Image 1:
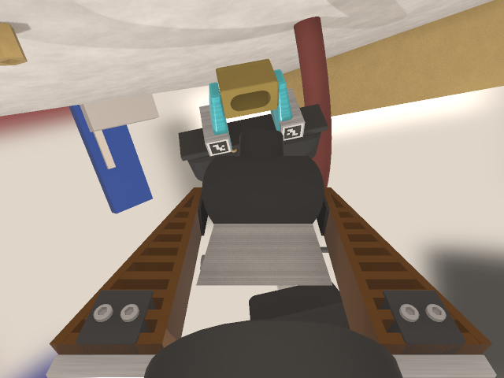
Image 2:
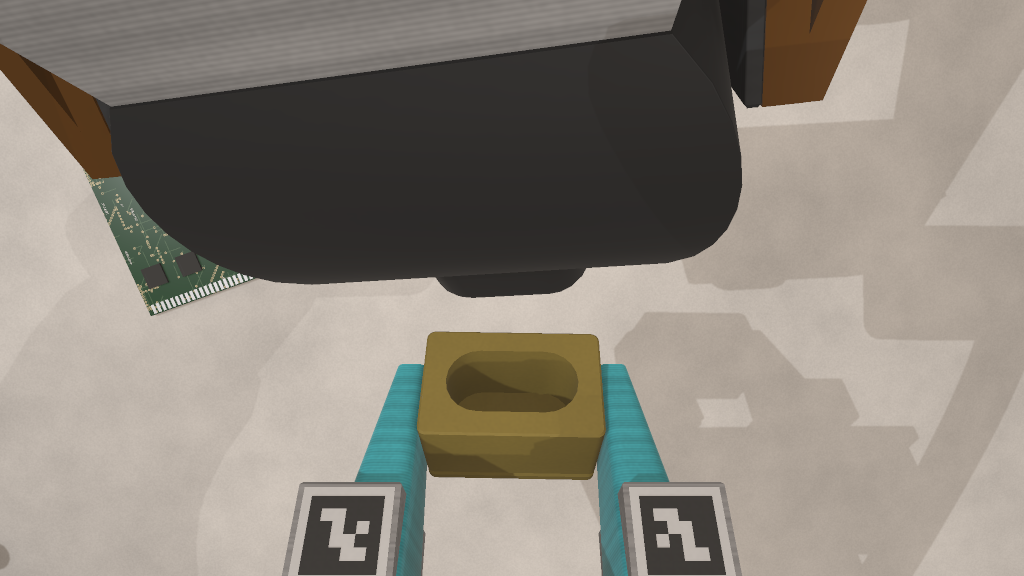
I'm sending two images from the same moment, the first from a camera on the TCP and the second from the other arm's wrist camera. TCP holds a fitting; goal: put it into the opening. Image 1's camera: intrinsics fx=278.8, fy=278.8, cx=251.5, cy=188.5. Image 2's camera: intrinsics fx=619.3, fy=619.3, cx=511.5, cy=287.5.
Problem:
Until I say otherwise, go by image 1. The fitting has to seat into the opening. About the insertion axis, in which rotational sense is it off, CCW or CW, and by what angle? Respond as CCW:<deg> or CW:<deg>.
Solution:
CW:2
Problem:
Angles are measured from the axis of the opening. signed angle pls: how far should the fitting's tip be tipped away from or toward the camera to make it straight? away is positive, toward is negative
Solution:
+10°
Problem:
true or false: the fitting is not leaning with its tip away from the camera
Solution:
true
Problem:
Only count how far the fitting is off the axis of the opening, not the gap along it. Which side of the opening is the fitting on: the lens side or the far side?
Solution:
the lens side
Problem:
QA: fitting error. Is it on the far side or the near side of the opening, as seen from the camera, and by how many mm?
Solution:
Near side, 3.3 mm
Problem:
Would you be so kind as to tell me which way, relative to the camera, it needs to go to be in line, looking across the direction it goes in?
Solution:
Away from the camera
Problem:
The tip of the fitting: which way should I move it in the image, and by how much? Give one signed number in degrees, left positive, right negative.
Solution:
14°
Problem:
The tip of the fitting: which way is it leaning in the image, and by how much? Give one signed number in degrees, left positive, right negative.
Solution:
-14°
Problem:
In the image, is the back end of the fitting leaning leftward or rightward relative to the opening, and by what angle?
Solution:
Leftward, 14°
